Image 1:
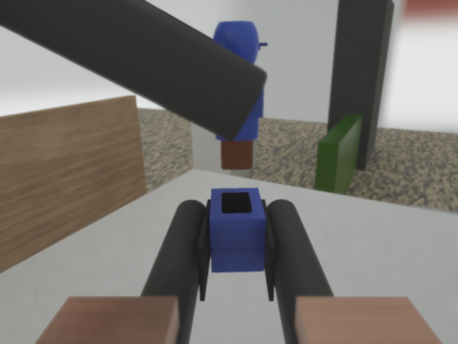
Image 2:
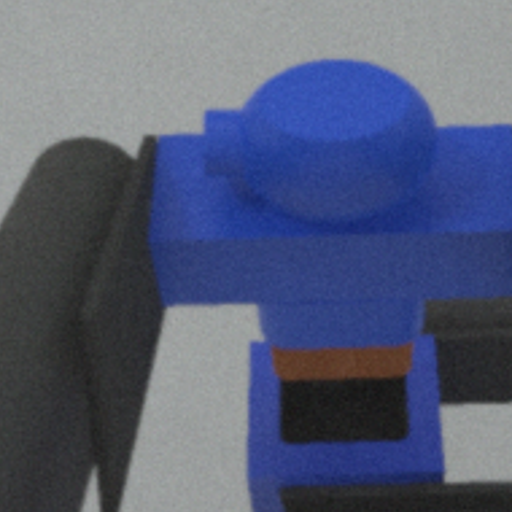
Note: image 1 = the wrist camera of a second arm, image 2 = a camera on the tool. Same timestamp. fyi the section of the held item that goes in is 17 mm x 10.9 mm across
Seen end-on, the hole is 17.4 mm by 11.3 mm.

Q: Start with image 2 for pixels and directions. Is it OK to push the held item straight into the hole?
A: Yes. It's lined up and straight, so guide it straight in.

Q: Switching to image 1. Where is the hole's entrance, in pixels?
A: (236, 202)

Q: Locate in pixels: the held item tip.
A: (236, 161)

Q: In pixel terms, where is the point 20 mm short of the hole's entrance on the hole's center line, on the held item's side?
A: (236, 152)

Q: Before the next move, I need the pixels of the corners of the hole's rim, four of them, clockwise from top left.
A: (221, 192), (248, 192), (252, 212), (221, 213)

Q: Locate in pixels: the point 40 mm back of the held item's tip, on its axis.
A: (235, 43)

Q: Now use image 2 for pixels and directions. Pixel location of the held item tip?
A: (341, 340)

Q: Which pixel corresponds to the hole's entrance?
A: (343, 403)

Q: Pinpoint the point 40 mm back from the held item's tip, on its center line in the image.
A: (335, 138)

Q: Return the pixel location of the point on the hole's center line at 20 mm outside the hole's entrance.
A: (341, 325)

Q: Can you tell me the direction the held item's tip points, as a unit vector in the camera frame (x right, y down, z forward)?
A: [0.02, 0.69, 0.72]

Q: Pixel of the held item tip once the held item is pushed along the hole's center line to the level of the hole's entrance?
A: (343, 403)

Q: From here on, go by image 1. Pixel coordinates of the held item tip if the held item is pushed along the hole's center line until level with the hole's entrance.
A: (236, 202)
